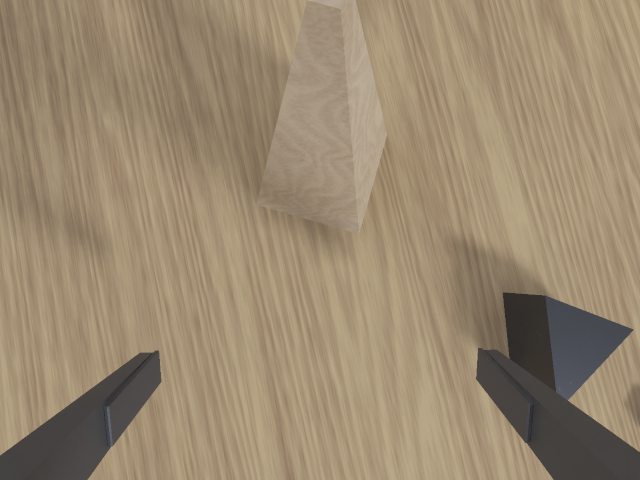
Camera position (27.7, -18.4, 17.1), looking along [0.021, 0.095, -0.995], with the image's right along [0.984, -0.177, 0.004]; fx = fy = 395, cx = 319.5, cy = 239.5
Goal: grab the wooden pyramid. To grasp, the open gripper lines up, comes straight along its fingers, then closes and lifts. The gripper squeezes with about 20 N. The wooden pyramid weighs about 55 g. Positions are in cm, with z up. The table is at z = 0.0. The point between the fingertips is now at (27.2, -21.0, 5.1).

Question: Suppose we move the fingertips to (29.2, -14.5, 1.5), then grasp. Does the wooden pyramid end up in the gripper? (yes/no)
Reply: yes

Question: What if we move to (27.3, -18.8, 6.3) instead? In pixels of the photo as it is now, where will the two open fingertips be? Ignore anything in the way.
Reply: (134, 296) and (479, 294)

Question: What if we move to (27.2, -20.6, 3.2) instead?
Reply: (180, 344) and (452, 342)
